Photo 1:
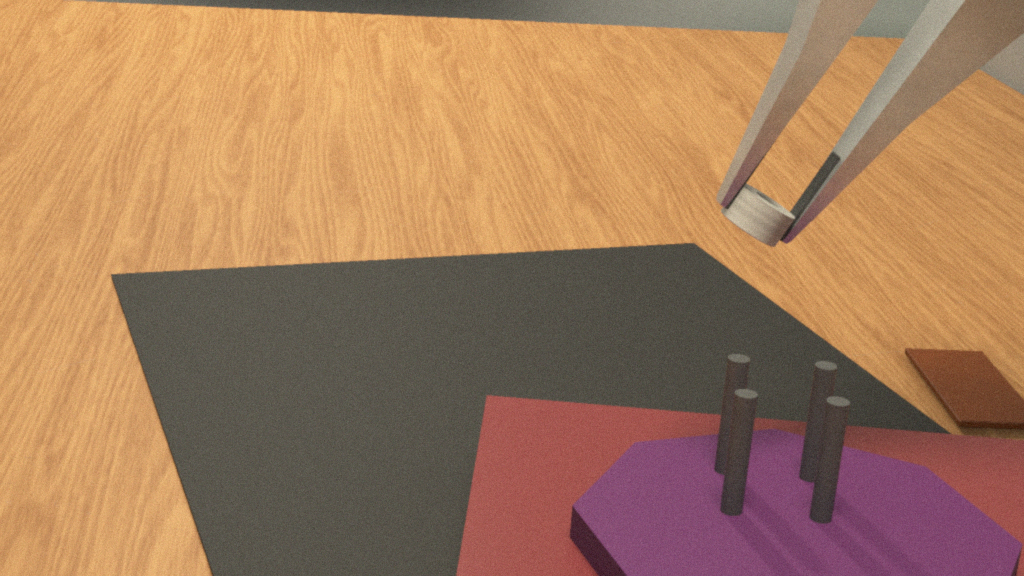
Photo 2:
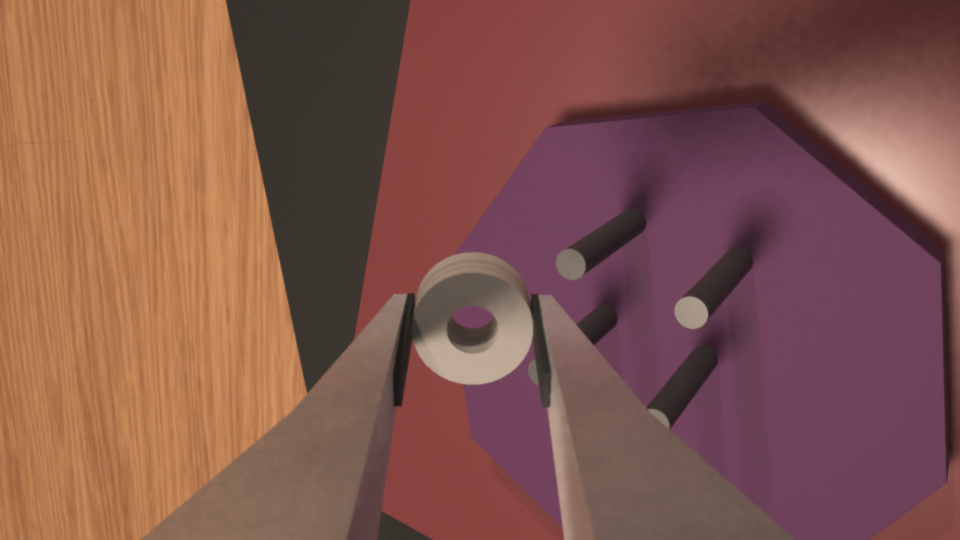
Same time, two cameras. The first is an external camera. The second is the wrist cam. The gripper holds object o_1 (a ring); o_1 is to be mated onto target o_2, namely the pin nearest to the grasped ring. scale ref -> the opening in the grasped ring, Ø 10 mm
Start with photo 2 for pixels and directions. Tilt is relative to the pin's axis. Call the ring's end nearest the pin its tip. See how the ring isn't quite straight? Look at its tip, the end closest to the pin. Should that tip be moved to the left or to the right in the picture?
Right
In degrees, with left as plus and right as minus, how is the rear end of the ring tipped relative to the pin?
-29°
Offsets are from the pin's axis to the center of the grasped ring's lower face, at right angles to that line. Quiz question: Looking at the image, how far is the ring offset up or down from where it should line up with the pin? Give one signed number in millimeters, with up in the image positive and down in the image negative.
+4.7 mm
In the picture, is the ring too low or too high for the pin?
It's too high in the picture.
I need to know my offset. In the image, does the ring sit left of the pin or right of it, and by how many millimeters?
Left of it, 1.2 mm
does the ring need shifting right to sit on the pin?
yes
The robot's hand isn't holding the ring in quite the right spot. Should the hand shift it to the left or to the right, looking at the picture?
It should shift it to the right.
